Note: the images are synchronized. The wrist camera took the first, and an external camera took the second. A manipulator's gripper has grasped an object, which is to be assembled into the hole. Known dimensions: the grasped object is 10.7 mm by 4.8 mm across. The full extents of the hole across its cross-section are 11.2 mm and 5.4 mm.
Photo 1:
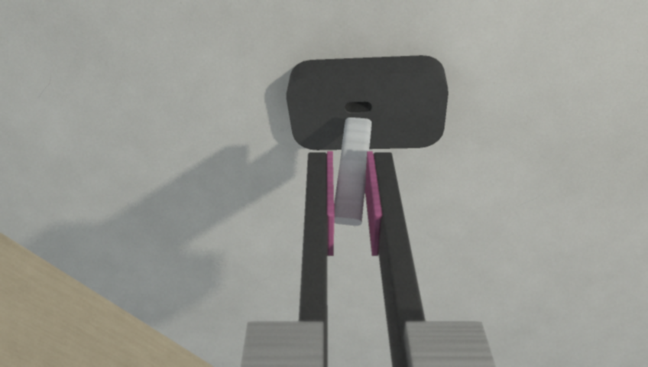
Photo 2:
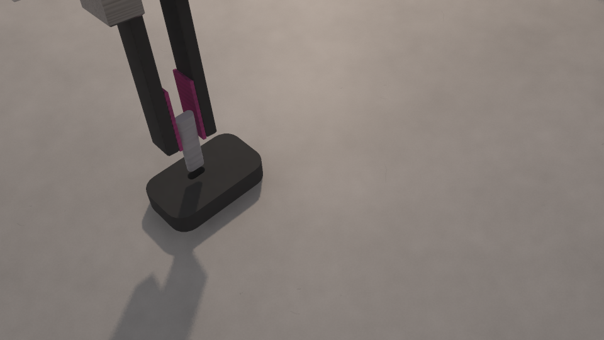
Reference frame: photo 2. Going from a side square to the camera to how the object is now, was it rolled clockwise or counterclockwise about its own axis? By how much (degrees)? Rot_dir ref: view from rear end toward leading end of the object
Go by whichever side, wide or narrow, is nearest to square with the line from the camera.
counterclockwise, 23 degrees
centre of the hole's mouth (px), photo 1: (358, 107)
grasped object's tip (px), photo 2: (195, 165)
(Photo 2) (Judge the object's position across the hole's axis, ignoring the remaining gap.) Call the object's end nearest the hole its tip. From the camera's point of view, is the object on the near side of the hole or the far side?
The near side.
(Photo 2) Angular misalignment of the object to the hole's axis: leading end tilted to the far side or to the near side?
far side
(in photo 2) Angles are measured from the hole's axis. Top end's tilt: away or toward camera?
toward
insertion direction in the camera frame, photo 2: [0.04, 0.66, 0.75]
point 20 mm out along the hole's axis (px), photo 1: (357, 138)
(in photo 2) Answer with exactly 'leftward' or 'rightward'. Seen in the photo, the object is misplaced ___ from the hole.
rightward
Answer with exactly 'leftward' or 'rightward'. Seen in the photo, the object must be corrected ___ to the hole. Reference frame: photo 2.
leftward
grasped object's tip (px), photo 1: (358, 122)
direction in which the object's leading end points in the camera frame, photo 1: [0.12, -0.82, 0.56]
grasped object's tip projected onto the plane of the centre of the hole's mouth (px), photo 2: (197, 174)
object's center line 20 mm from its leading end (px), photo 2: (190, 146)
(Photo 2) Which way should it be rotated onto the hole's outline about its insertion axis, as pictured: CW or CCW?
CCW
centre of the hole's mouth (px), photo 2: (196, 172)
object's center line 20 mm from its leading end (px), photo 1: (353, 160)
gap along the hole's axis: 7.8 mm
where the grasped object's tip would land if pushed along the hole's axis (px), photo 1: (358, 110)
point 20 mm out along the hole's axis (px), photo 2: (190, 149)
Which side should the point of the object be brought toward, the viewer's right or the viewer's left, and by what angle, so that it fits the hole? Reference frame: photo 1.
The viewer's left, 4°
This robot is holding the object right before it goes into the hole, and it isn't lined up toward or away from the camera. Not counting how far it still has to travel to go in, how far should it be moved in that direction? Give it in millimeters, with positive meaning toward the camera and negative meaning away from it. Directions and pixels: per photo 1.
+1.6 mm
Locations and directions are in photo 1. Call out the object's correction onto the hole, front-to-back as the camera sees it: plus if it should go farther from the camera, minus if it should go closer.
-1.6 mm
